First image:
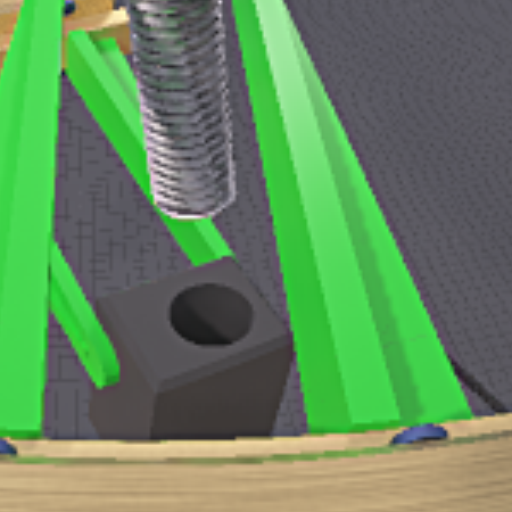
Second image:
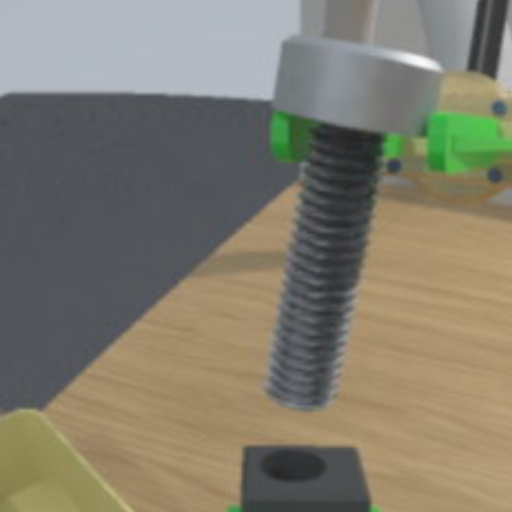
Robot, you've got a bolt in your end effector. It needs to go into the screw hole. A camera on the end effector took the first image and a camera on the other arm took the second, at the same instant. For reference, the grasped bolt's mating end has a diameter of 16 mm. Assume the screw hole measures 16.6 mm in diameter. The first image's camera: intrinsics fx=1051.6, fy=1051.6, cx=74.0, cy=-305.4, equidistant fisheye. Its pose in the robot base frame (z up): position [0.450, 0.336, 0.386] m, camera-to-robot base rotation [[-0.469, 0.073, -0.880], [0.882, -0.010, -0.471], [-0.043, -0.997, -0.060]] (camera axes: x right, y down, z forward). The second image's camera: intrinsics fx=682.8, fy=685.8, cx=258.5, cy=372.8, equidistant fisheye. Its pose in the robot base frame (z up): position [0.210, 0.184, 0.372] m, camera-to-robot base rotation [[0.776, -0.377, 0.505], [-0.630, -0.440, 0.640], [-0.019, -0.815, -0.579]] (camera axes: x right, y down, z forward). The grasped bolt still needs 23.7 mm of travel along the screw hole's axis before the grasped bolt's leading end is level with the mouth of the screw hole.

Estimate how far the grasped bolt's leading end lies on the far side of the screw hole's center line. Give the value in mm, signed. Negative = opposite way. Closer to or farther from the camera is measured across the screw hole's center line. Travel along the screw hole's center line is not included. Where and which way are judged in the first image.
9.6
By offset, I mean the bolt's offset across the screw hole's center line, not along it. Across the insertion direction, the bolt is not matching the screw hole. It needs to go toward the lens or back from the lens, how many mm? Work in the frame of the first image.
Toward the lens, 9.6 mm.
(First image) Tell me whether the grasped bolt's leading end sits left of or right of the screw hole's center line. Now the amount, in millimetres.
left, 6.7 mm
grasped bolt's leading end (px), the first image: (194, 193)
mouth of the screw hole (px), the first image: (211, 314)
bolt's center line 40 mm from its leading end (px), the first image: (175, 20)
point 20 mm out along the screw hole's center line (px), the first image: (223, 247)
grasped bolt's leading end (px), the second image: (299, 394)
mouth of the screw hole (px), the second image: (292, 465)
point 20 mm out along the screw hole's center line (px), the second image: (295, 389)
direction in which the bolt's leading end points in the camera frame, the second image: [-0.15, 0.88, 0.44]
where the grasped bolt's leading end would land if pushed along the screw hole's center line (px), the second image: (295, 489)
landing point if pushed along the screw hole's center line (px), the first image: (183, 275)
